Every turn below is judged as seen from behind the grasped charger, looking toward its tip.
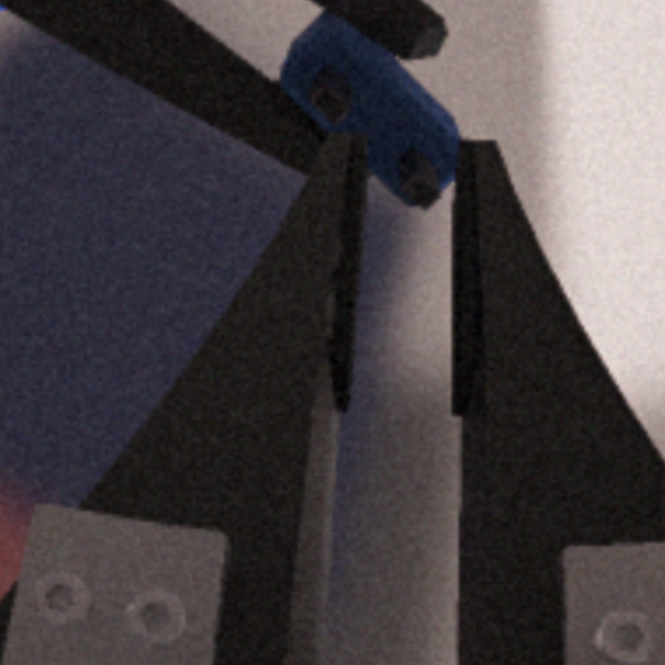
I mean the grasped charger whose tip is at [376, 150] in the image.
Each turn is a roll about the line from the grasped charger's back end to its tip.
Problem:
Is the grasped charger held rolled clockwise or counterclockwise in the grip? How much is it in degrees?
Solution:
Counterclockwise, 21°
